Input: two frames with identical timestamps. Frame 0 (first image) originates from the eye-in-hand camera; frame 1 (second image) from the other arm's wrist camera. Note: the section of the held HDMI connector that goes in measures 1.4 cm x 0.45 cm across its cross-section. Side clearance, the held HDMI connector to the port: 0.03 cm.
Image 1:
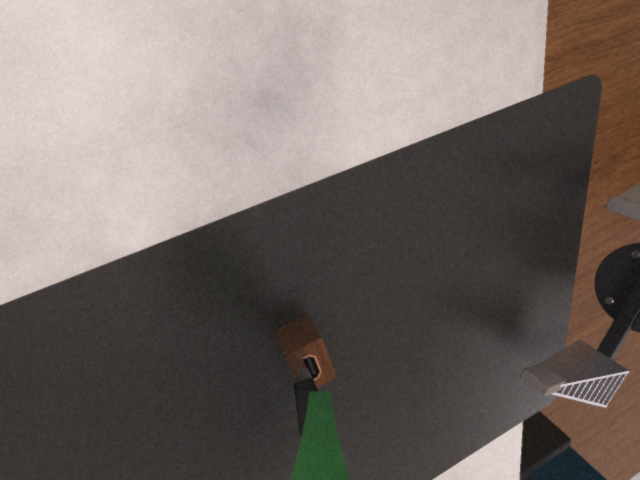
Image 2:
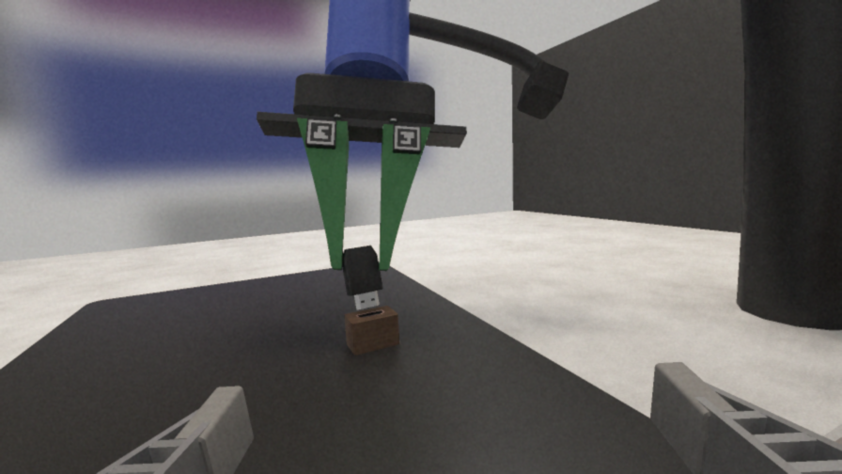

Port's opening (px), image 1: (312, 367)
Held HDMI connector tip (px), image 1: (306, 376)
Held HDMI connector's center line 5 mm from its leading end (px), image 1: (307, 386)
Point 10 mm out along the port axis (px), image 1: (320, 383)
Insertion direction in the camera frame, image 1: [-0.39, -0.40, 0.83]
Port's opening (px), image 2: (370, 314)
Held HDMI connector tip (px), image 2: (368, 307)
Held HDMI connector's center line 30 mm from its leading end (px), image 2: (359, 257)
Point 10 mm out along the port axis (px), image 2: (369, 297)
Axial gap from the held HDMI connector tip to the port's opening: 2.7 mm
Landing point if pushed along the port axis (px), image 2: (368, 312)
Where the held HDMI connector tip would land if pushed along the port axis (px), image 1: (304, 372)
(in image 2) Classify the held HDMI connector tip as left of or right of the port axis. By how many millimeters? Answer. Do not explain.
Left, 1.4 mm
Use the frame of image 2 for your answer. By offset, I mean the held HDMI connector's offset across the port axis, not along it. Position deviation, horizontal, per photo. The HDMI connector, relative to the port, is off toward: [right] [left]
Left
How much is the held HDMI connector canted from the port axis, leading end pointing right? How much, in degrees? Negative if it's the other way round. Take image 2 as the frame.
6
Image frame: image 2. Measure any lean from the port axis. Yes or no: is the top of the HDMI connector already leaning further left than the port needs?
yes
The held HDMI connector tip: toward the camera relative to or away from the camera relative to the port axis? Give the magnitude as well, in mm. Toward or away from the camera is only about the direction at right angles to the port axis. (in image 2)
Away, 3.9 mm
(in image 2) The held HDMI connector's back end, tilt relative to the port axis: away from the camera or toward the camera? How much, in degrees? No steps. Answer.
Away, 13°
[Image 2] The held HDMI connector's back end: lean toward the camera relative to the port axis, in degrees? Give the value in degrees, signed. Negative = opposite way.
-13
